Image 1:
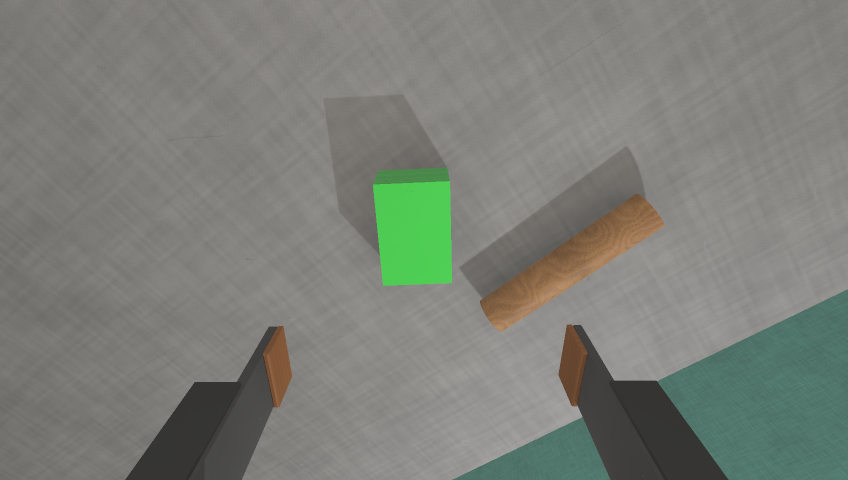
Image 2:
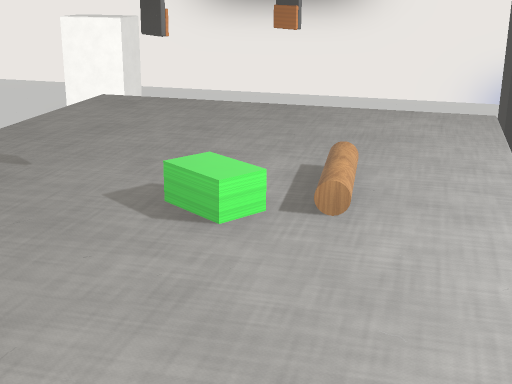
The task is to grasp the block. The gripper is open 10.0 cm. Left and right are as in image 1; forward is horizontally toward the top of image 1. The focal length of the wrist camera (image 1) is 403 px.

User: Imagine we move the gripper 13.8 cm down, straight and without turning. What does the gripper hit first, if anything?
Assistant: The table

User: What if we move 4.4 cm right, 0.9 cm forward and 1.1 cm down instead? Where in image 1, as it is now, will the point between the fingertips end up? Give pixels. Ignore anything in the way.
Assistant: (540, 313)

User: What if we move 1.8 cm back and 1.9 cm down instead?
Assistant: (424, 353)
